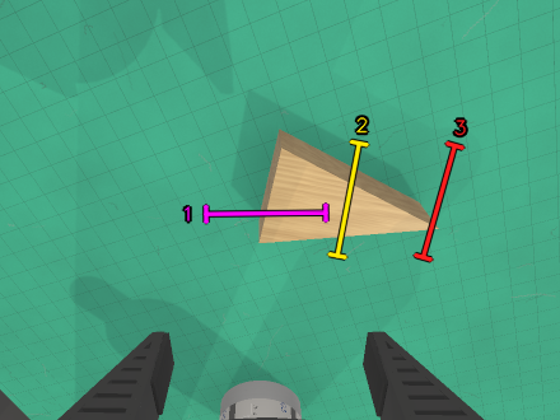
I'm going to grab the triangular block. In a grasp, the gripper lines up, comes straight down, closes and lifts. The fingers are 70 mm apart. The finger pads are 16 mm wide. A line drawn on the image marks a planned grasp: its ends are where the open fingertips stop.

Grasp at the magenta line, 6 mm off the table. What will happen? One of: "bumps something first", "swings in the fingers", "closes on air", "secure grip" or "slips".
bumps something first
